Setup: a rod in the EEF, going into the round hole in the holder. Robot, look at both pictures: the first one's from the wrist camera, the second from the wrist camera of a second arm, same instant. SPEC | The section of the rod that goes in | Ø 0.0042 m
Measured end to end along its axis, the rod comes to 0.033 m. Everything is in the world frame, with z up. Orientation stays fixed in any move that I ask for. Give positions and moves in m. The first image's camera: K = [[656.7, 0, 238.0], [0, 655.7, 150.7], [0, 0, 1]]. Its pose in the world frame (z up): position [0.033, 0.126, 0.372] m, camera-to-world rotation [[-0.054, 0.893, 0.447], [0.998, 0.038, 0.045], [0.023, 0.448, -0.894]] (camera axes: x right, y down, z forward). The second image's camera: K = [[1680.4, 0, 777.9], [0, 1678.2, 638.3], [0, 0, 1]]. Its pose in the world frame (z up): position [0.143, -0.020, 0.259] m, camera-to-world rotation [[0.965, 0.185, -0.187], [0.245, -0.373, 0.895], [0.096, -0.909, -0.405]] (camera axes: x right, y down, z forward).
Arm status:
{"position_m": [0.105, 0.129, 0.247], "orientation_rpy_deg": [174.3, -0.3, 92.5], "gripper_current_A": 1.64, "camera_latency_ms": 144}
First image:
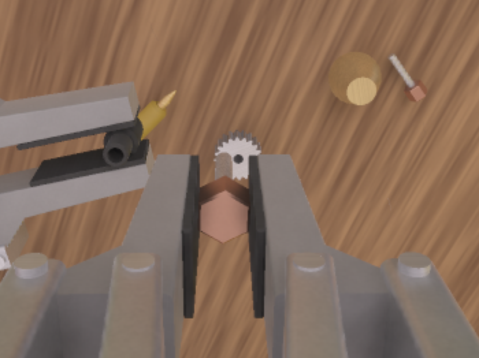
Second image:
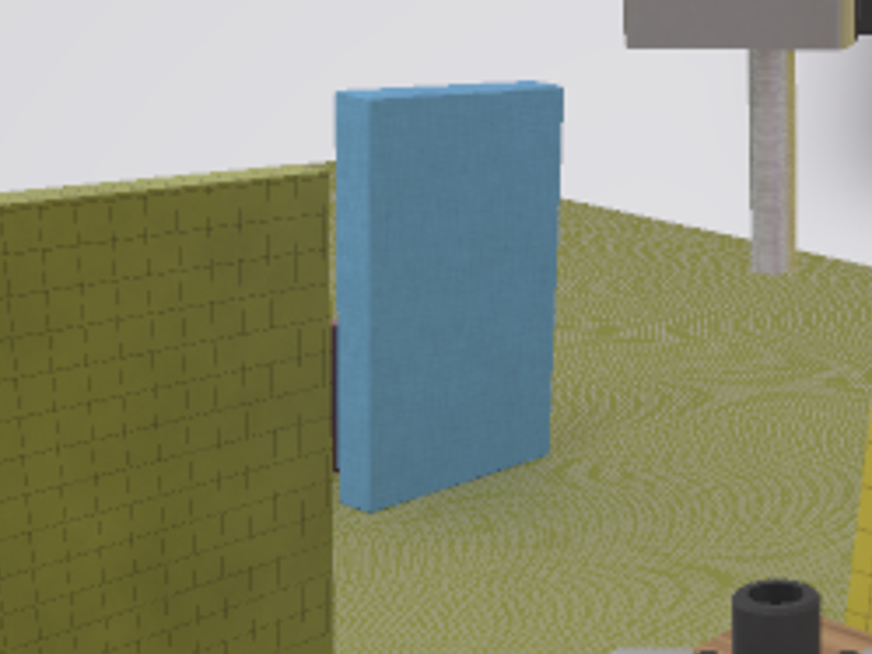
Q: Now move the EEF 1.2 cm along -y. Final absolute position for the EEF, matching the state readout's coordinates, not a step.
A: [0.105, 0.117, 0.247]
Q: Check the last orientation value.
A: [174.3, -0.3, 92.5]
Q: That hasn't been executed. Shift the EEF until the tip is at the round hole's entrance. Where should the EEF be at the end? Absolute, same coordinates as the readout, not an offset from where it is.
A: [0.115, 0.099, 0.228]
